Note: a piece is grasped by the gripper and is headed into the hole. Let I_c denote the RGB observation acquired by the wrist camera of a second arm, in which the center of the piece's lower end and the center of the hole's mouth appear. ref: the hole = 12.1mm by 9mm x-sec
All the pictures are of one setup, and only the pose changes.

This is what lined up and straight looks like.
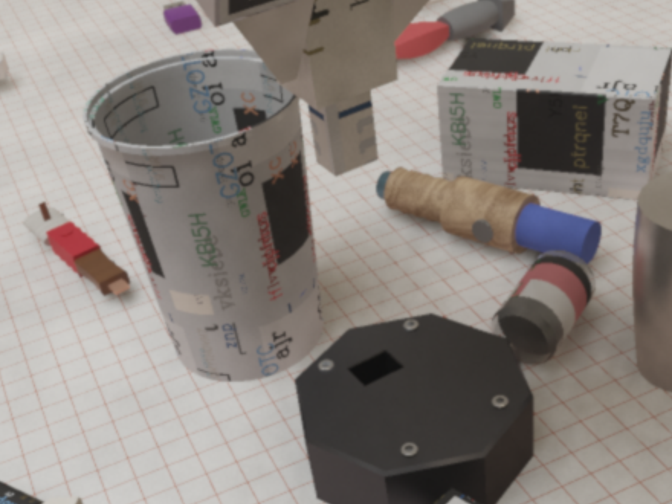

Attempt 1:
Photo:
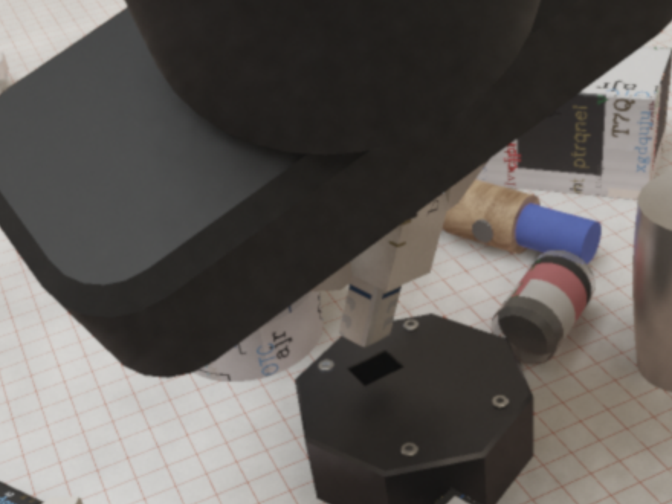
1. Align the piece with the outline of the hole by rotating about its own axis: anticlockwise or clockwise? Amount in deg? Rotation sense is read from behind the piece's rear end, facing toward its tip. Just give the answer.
Clockwise, 22 deg
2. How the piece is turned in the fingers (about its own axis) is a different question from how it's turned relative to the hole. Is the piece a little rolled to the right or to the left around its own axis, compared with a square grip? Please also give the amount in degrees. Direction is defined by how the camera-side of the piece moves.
Right, 24 deg
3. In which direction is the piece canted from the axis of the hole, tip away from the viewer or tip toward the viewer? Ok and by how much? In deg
Toward, 9 deg
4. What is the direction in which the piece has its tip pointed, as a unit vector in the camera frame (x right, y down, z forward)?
[-0.21, 0.84, 0.50]
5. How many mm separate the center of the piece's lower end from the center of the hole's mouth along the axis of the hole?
12.5 mm

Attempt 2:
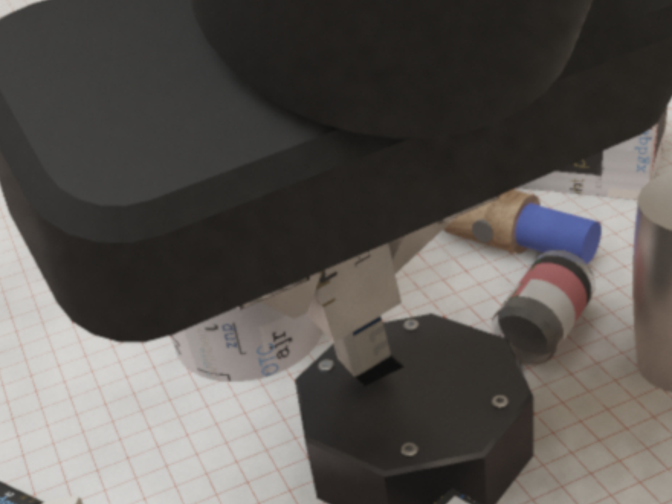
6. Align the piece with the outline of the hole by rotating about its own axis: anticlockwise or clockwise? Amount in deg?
Anticlockwise, 1 deg
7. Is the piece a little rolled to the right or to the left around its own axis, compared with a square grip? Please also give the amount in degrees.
0 deg
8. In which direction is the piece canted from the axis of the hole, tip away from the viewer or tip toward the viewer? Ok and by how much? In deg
Away, 5 deg
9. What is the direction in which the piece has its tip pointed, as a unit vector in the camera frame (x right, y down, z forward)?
[0.19, 0.67, 0.72]
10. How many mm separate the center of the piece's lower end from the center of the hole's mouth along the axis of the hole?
4.8 mm

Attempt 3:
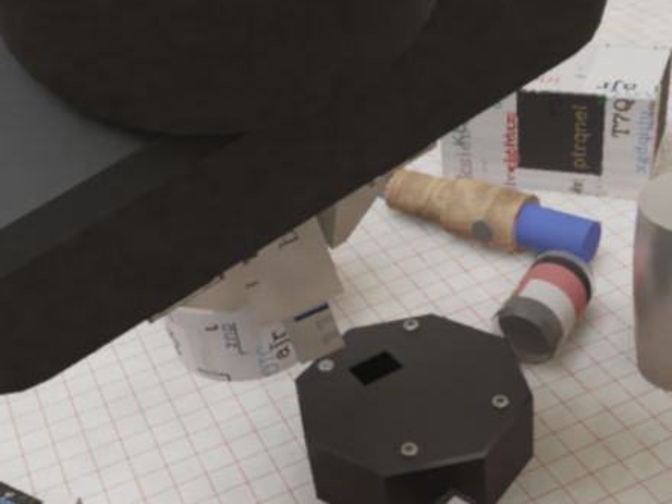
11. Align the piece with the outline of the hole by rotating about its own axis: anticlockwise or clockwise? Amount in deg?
Anticlockwise, 15 deg
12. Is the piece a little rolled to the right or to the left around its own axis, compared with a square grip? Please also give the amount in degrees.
Left, 15 deg
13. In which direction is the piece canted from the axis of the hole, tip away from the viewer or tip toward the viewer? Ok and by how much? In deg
Away, 4 deg
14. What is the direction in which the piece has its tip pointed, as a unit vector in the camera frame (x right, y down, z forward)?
[0.26, 0.66, 0.71]
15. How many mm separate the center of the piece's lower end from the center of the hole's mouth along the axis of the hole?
22.3 mm

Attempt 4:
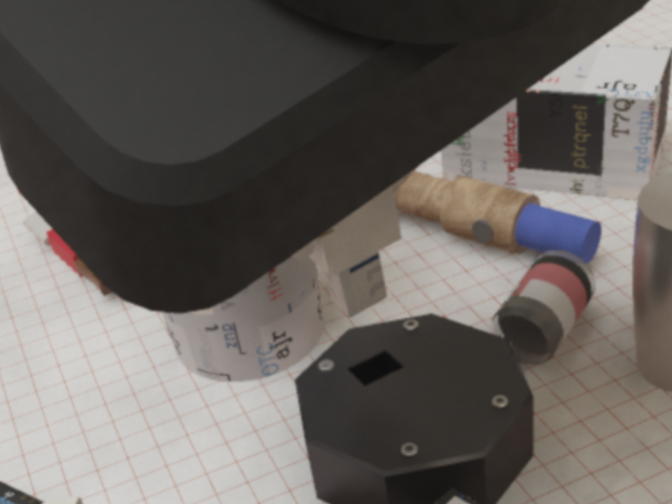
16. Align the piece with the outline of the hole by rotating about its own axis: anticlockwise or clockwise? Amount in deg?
0 deg
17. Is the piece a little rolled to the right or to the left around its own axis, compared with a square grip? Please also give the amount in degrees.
Left, 10 deg
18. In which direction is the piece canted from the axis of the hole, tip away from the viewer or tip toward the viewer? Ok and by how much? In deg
Away, 5 deg
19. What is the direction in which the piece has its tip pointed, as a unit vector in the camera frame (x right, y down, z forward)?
[0.15, 0.67, 0.72]
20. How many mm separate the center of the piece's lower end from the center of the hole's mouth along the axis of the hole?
23.4 mm

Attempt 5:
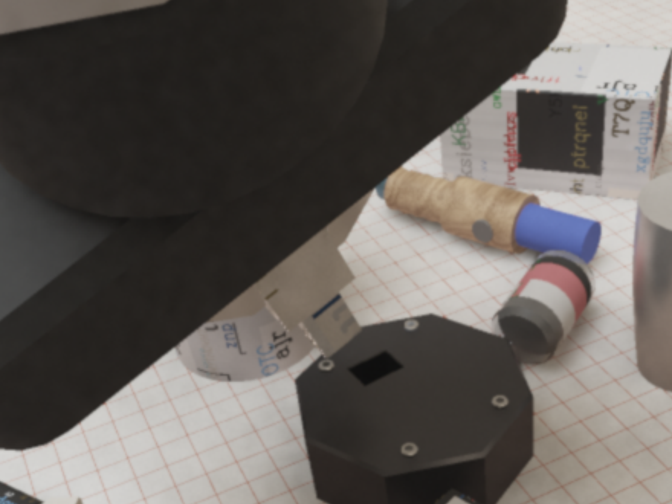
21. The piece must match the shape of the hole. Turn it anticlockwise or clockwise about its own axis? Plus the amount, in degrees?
Anticlockwise, 1 deg
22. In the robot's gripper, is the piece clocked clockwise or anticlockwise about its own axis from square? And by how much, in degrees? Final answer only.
0 deg
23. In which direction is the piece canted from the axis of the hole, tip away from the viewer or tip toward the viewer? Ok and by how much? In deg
Away, 9 deg
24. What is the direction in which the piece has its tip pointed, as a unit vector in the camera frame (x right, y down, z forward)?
[0.37, 0.57, 0.74]
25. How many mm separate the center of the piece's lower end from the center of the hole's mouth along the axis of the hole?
17.4 mm

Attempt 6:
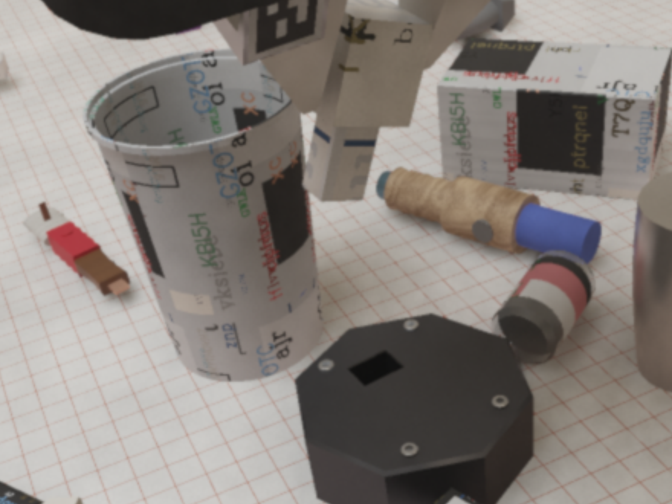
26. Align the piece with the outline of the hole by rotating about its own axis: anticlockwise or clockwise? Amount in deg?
Clockwise, 1 deg
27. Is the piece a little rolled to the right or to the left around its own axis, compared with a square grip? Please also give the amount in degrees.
Right, 1 deg
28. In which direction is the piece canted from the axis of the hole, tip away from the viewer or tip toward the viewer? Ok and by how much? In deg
Toward, 8 deg
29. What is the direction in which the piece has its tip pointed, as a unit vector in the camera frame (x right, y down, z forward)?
[-0.22, 0.83, 0.52]
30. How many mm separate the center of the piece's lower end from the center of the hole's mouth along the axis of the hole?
56.6 mm

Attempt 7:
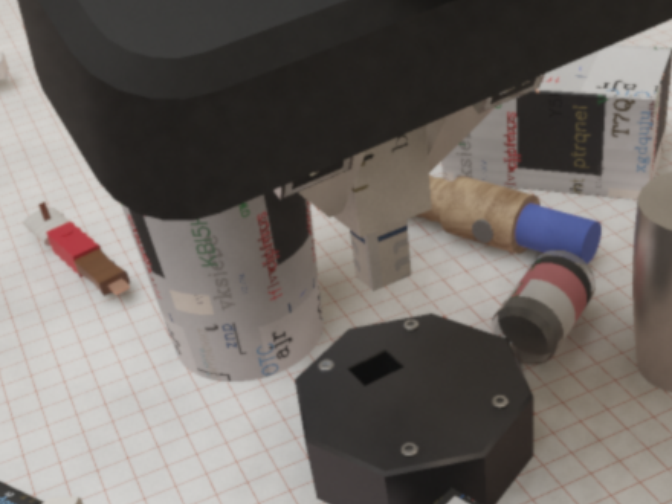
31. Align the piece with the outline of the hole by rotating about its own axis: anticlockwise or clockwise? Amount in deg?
0 deg
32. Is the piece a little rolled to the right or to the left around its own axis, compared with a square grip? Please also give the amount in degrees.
0 deg
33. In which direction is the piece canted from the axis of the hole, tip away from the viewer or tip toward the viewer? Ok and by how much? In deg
Toward, 3 deg
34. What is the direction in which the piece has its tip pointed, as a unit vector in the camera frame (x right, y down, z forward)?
[0.09, 0.78, 0.62]
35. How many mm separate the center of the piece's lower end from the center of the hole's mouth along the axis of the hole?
26.8 mm
